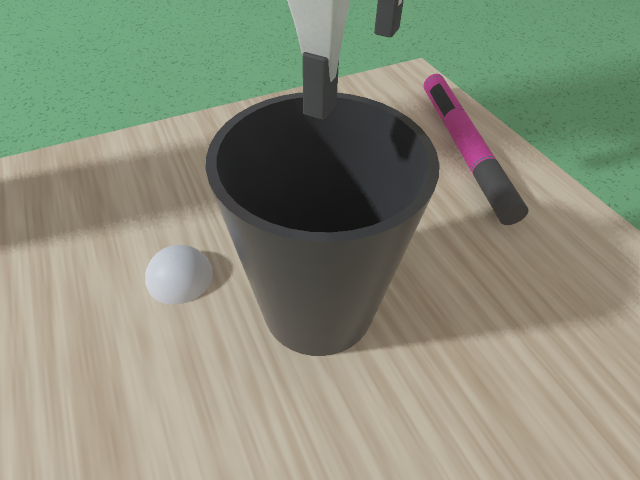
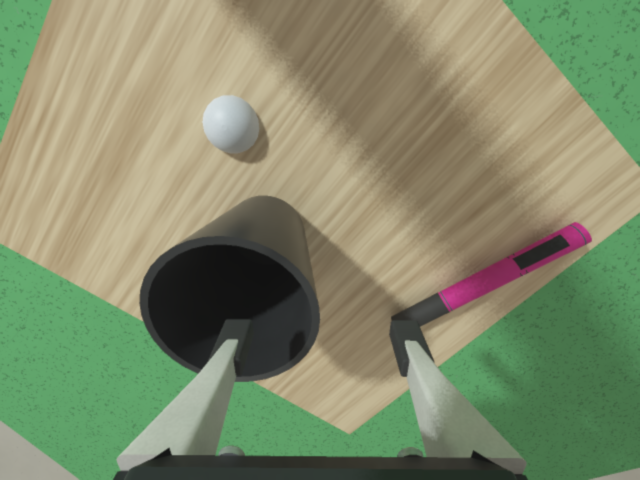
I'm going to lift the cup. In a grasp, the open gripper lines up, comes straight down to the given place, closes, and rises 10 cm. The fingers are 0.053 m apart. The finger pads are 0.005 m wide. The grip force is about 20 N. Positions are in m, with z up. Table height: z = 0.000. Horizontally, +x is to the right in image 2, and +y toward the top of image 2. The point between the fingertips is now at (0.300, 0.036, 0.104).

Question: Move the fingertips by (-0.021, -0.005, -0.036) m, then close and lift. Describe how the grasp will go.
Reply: It's held firmly, and lifts cleanly.

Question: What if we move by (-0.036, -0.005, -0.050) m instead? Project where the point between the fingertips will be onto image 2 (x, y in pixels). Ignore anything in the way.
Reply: (254, 271)

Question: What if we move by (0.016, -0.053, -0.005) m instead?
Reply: (354, 410)
